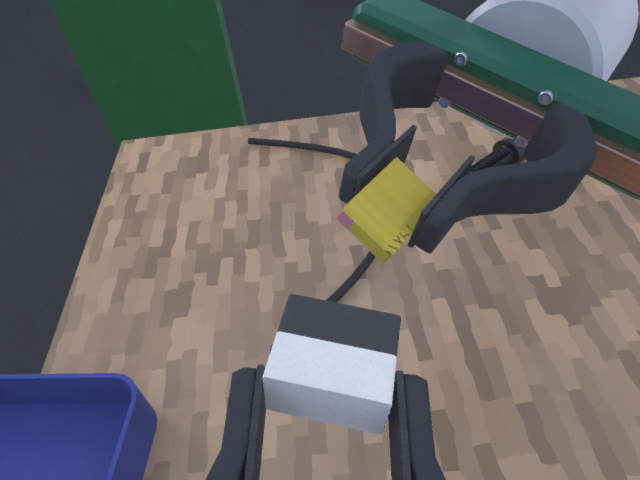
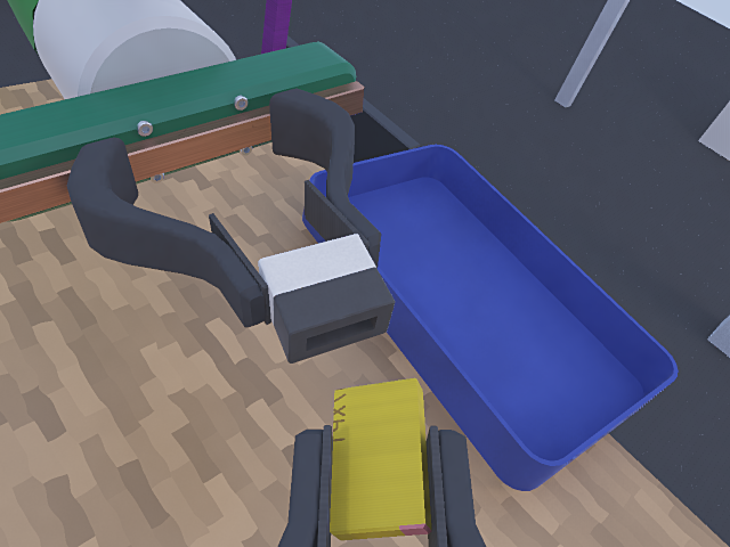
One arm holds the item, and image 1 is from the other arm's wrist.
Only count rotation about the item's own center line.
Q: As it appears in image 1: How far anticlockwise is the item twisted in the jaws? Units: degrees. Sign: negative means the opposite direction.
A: -18.4
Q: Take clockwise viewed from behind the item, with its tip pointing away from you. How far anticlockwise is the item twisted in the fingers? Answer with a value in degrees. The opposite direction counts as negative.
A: +18.4
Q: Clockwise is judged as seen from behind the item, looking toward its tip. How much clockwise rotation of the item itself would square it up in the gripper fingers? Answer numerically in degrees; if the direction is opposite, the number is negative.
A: +18.4
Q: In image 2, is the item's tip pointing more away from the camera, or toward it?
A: away
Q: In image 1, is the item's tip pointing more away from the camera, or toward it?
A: toward
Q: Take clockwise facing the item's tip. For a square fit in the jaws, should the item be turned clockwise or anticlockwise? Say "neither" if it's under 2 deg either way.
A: anticlockwise
